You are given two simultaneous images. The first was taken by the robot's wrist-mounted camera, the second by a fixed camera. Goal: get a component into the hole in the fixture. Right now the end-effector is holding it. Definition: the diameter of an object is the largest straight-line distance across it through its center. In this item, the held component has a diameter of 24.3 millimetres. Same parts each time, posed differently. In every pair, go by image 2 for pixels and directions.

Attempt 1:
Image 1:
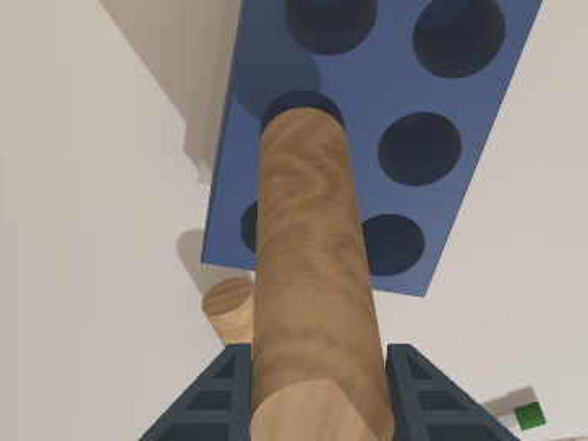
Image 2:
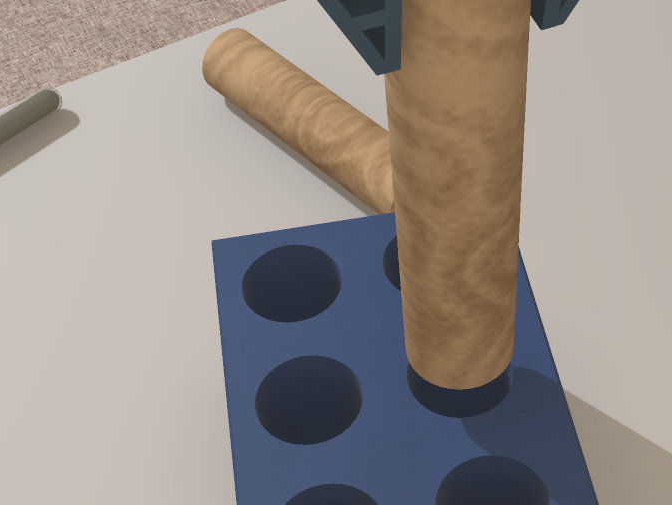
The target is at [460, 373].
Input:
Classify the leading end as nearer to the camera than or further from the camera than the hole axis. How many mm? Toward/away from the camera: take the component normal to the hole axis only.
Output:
0.0 mm
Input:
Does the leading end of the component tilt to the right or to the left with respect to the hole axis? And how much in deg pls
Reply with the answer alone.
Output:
0°
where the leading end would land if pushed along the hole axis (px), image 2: [460, 373]

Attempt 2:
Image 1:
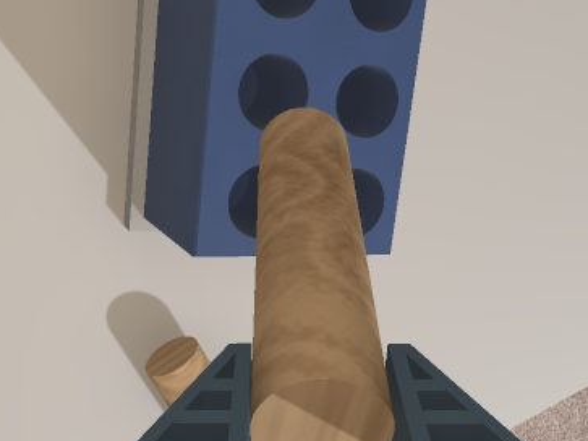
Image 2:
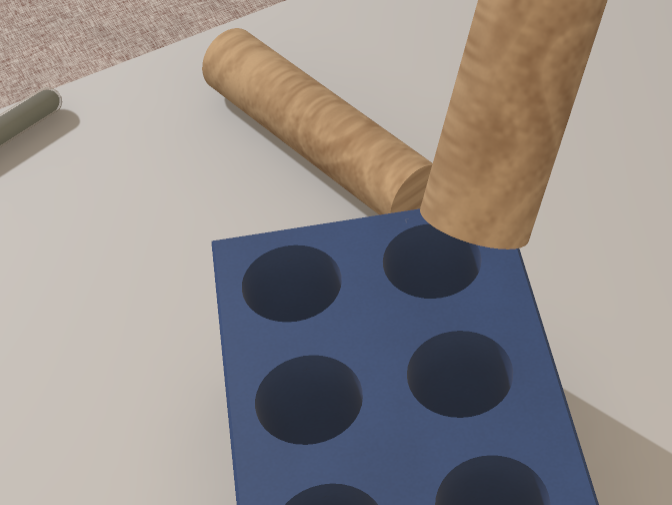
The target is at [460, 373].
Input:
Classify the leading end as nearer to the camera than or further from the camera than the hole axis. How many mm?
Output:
13.9 mm further
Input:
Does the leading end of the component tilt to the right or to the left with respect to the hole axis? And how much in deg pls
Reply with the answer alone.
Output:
16° left
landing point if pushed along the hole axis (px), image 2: [474, 325]

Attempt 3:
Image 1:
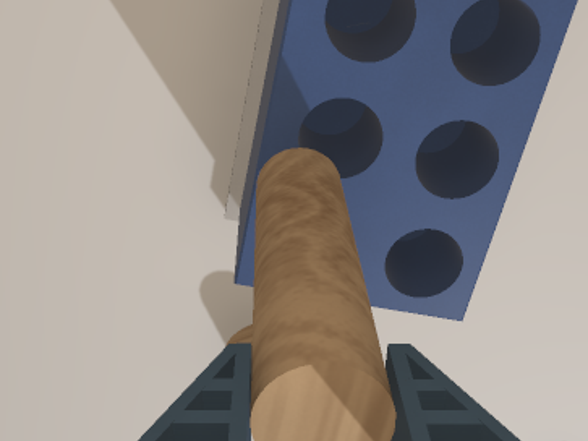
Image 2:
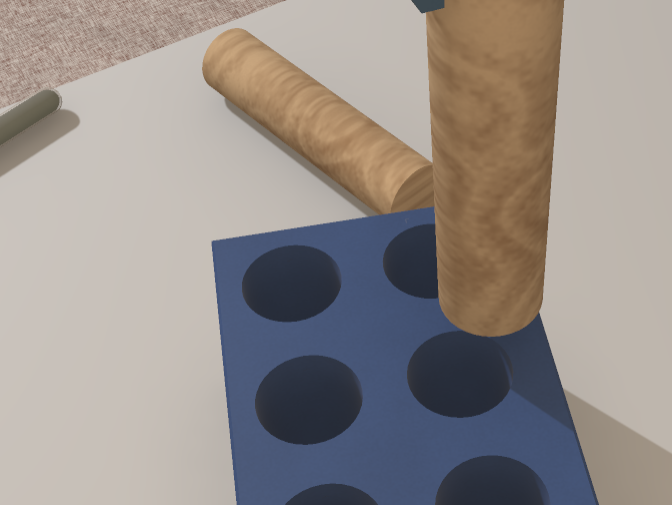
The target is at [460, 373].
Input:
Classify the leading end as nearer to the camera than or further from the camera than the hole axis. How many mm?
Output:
15.1 mm further
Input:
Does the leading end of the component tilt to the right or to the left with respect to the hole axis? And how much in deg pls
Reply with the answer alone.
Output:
0°
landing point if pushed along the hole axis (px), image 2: [490, 321]
